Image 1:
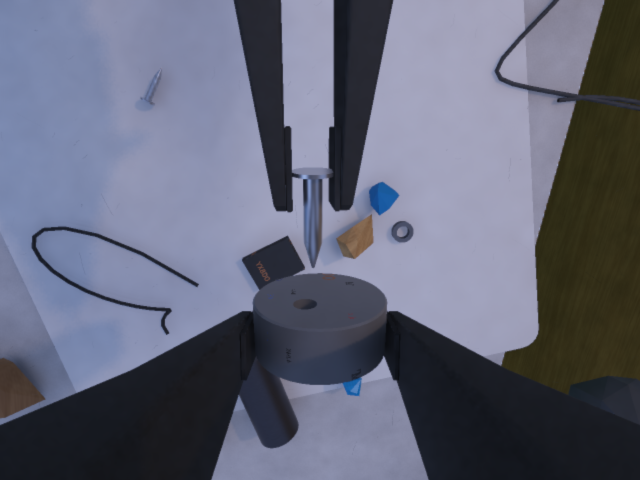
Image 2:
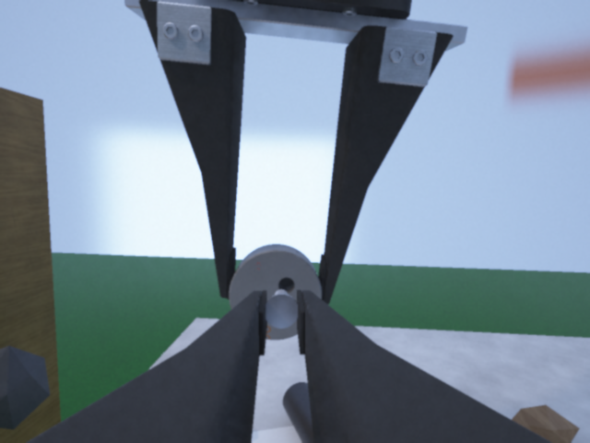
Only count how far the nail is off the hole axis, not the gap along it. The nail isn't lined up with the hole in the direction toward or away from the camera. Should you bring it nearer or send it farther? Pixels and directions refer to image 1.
Farther
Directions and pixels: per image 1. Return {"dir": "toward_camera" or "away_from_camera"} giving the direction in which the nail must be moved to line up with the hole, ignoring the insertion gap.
{"dir": "away_from_camera"}
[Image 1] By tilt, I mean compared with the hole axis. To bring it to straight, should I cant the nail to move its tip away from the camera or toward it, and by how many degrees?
Tip toward the camera, 4°
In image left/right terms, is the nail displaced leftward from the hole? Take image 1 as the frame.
No
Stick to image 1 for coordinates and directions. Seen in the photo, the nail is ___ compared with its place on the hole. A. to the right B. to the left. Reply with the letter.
A
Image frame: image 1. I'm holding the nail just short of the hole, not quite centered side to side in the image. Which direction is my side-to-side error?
Rightward.
